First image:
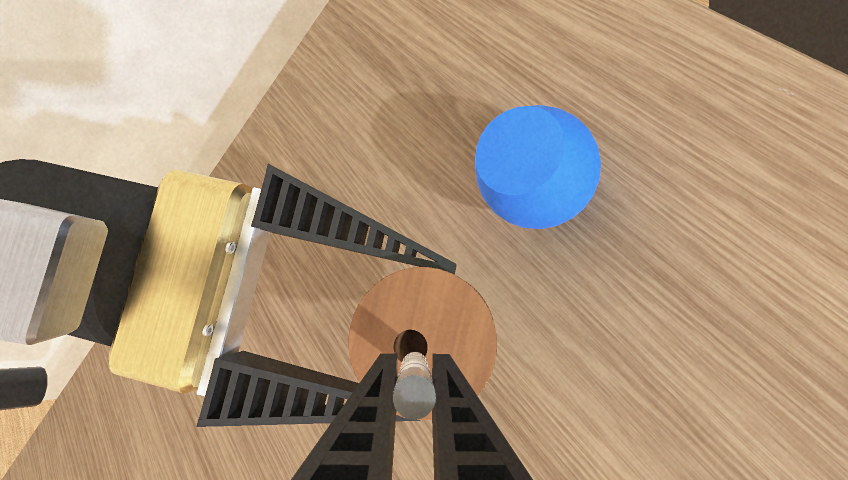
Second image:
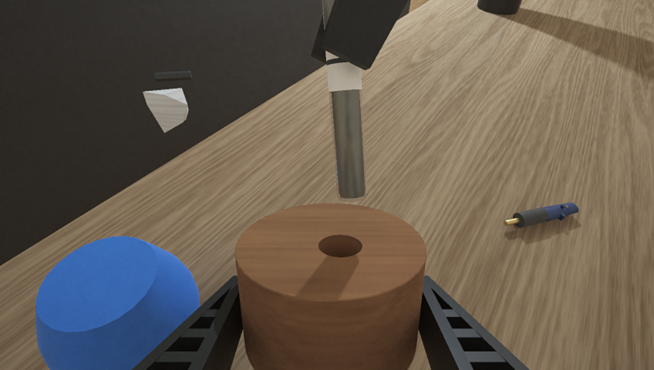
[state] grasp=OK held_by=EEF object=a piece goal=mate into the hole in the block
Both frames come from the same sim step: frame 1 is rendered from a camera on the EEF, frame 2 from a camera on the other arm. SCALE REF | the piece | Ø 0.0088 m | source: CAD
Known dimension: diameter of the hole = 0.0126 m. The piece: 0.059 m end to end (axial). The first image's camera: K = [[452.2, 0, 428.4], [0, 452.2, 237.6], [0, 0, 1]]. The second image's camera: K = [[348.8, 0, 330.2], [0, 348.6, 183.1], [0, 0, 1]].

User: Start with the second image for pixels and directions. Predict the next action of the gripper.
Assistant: Swing the piece's rear end 5° right and 8° towards the camera, pivoting on its tip. Move the piece 3 mm left and 5 mm towards the camera. Then push it straight in.
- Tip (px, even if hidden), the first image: [414, 365]
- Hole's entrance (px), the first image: [410, 347]
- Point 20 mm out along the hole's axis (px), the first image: [400, 354]
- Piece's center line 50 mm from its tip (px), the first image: [414, 389]
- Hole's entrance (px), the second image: [340, 245]
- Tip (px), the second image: [352, 198]
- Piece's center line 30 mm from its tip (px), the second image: [345, 89]
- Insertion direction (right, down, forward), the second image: [0.00, 0.94, 0.34]
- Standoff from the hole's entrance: 13 mm
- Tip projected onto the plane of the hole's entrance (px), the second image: [351, 237]
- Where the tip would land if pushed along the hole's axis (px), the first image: [420, 359]
